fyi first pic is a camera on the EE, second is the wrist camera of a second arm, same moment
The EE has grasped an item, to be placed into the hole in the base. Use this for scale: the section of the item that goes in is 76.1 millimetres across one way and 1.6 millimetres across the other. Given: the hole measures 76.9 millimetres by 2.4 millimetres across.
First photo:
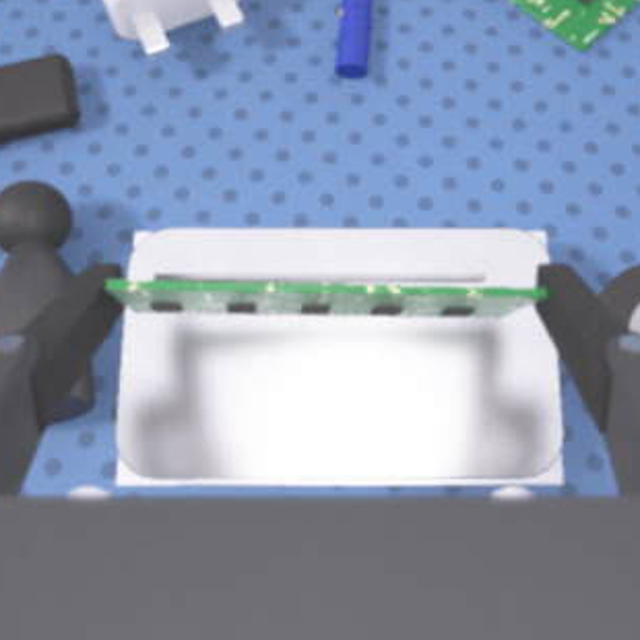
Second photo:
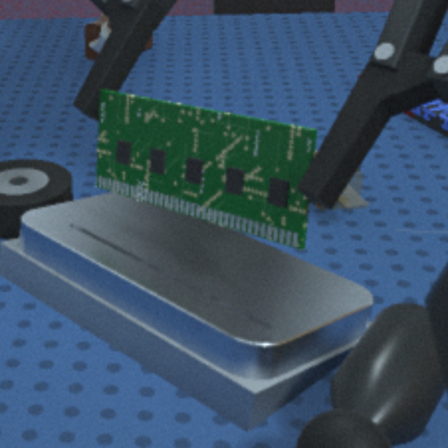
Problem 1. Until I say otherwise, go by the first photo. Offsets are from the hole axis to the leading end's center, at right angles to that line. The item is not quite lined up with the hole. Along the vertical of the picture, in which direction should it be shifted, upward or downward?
Upward
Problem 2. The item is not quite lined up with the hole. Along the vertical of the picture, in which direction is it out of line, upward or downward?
Downward
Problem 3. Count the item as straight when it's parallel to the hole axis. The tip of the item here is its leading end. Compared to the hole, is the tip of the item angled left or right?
Left.
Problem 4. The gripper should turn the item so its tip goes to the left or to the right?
So the tip goes to the right.
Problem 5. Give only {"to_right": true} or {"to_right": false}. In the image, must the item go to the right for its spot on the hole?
{"to_right": false}
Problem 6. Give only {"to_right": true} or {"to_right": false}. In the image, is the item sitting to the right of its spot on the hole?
{"to_right": true}
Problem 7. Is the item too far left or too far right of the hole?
right
